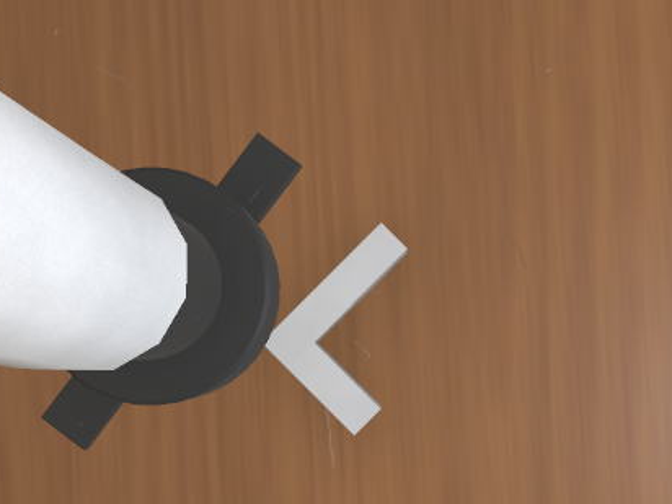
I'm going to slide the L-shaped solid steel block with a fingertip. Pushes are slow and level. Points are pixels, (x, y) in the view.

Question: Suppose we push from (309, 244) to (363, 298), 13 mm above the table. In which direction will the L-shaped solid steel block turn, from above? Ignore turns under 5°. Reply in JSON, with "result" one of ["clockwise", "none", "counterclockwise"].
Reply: {"result": "clockwise"}
